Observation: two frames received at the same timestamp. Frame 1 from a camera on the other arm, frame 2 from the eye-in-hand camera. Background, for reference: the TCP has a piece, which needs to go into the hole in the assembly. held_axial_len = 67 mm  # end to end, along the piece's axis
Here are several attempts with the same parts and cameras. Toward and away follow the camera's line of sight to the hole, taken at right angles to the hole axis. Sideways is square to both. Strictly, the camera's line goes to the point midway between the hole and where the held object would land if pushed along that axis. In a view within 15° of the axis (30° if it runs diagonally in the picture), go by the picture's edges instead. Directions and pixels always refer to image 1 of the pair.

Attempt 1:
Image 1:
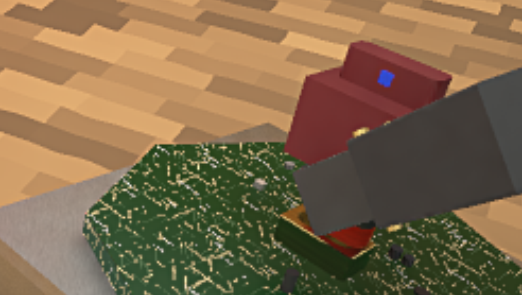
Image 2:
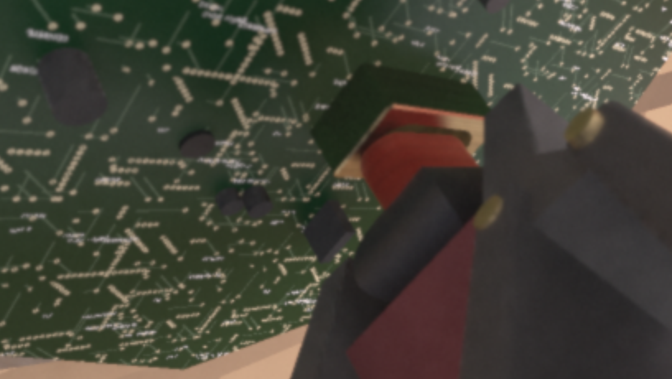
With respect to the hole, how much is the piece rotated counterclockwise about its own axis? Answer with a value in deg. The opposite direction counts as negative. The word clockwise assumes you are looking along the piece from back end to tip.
0

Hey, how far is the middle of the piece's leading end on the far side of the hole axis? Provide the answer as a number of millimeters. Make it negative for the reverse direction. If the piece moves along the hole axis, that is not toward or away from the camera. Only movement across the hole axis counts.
-0.7

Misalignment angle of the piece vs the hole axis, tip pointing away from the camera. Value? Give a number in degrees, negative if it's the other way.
0

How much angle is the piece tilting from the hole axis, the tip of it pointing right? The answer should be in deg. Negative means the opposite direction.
+2

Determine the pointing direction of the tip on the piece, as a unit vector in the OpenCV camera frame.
[-0.17, 0.83, 0.53]

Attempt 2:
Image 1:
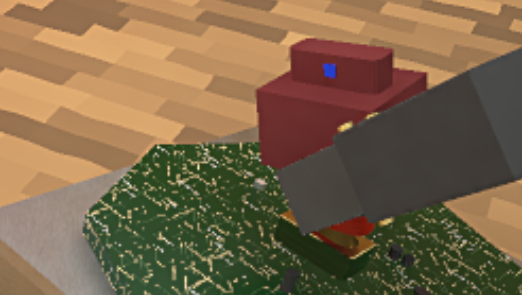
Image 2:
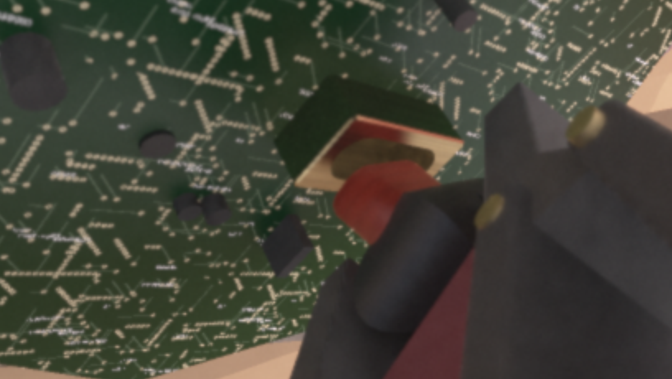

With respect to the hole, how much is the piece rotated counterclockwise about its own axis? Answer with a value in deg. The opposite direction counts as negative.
0

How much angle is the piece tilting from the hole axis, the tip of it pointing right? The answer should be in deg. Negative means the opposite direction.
+19

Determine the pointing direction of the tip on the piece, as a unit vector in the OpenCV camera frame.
[0.14, 0.84, 0.52]

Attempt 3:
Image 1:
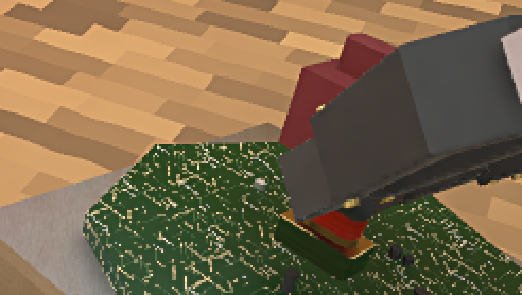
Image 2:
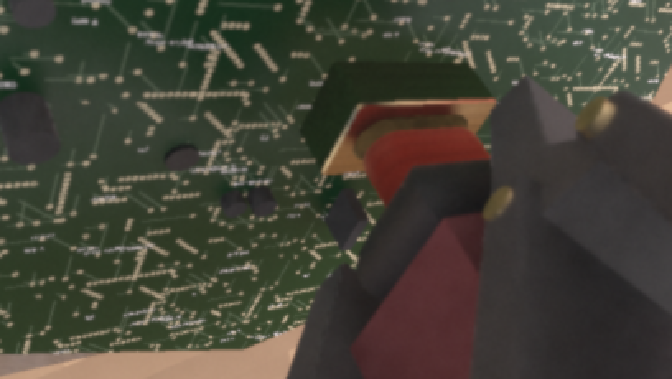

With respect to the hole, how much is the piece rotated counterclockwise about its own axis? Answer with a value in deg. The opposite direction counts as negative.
0

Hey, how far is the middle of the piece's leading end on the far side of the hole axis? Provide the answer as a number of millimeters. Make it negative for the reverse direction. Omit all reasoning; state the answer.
+0.2

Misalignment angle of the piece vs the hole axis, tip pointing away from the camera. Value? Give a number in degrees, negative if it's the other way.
0

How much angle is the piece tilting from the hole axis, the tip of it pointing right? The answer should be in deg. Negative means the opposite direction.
0

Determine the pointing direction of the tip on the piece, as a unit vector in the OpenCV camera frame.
[-0.19, 0.82, 0.55]

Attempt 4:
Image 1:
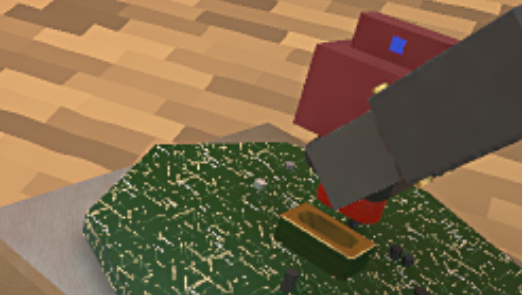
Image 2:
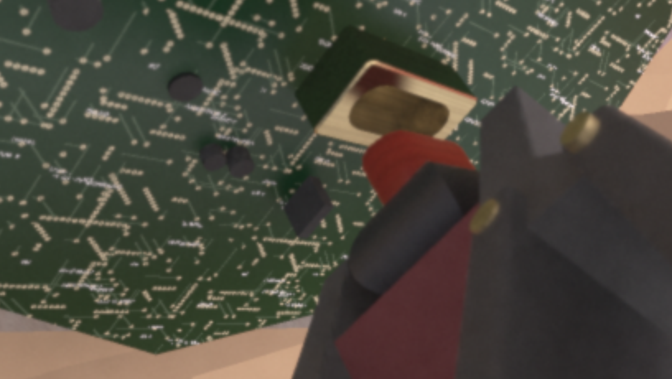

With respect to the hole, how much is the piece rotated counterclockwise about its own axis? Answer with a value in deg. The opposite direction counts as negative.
0

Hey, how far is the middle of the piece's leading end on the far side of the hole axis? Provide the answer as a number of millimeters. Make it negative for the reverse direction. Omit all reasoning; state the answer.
-0.7

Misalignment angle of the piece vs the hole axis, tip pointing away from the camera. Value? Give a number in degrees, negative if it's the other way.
-3

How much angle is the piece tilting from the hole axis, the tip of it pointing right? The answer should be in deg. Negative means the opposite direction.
+2

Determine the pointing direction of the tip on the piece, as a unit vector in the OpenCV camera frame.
[-0.18, 0.85, 0.49]
